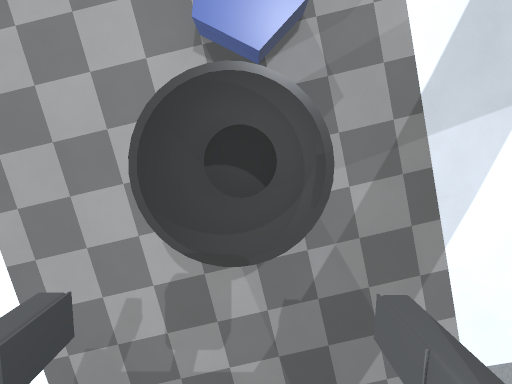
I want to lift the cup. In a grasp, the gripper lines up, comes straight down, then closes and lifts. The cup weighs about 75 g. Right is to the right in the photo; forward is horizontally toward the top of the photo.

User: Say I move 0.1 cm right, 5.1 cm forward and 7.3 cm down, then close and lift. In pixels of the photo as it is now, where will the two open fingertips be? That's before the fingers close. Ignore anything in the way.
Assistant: (147, 155) and (327, 158)

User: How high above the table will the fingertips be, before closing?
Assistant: 5.4 cm

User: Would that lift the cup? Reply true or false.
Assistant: true
